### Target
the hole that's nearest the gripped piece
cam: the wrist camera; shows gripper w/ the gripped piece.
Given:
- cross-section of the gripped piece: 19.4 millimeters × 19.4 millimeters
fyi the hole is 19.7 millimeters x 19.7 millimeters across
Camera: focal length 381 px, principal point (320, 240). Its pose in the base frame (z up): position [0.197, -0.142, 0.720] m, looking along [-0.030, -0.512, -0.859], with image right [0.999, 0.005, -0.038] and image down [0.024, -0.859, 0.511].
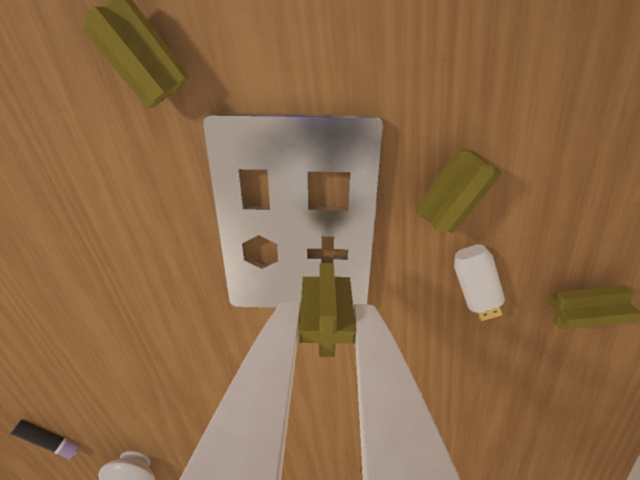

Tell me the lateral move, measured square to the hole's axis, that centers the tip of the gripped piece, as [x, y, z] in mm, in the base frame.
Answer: [0.1, -3.7, 0.0]
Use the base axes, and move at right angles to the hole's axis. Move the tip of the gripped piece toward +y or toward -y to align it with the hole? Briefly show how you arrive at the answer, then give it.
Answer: Move to the right ≈ 0.1 mm, along [1.00, -0.02, 0.00]
Move further from the camera ≈ 3.7 mm, along [-0.02, -1.00, 0.00]
y: 0.1 × -0.02 + 3.7 × -1.0 = -3.7 mm
Answer: -y
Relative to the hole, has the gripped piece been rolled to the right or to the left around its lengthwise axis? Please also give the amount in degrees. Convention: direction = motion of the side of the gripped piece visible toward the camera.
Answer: 1 deg right
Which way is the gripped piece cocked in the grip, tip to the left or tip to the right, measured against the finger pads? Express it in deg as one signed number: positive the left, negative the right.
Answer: 2
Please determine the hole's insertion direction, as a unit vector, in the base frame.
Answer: [0.00, 0.00, -1.00]
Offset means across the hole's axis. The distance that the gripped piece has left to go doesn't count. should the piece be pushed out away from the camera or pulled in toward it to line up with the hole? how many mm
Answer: pushed out away from the camera, 3.7 mm
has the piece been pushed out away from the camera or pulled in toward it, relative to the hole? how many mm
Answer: pulled in toward the camera, 3.7 mm
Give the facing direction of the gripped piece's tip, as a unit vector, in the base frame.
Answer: [-0.04, 0.01, -1.00]
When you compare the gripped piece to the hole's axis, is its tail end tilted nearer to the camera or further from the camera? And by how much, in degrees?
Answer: 1 deg further
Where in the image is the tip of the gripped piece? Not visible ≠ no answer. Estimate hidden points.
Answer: (326, 280)
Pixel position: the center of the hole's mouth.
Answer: (327, 254)
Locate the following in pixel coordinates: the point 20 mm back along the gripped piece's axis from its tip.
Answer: (327, 313)
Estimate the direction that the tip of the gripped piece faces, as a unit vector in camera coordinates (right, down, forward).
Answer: [0.00, -0.52, 0.85]
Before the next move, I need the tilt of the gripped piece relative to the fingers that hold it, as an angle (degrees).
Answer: 3
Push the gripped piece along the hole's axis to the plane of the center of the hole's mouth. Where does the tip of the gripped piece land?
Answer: (327, 247)
